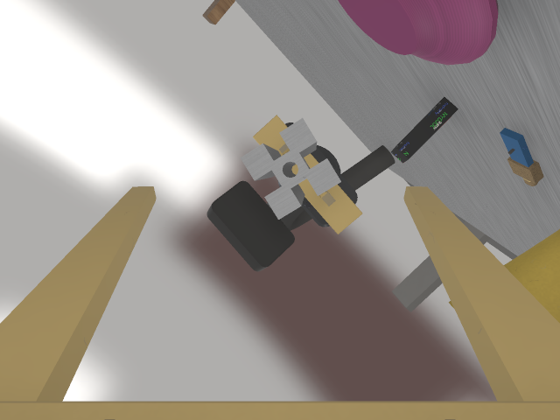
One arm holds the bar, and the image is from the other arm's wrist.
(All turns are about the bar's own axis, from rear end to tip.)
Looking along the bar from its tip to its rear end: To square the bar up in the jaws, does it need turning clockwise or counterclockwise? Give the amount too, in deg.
10° counterclockwise

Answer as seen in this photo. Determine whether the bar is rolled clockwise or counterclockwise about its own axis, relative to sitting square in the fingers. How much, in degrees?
10° clockwise

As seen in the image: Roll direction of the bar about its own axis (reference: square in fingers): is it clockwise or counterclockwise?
Clockwise
